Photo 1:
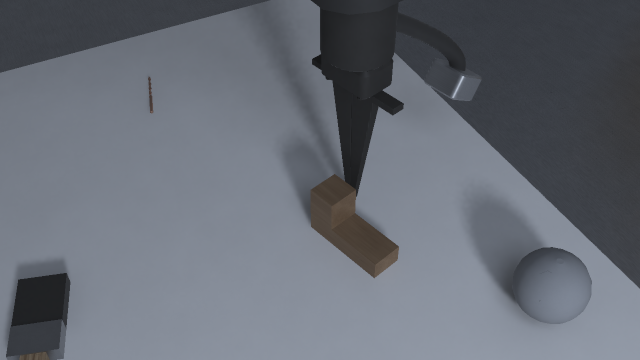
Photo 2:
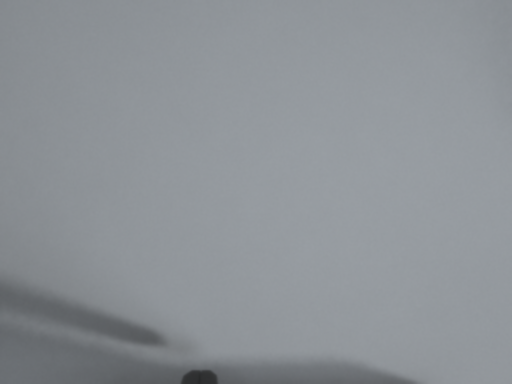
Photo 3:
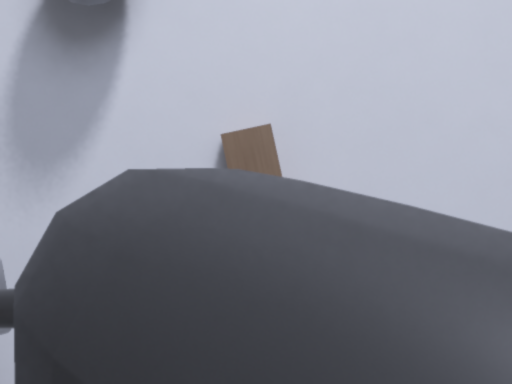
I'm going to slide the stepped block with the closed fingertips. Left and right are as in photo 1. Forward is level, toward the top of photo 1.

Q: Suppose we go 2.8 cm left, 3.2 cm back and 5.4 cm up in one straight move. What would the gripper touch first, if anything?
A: The stepped block
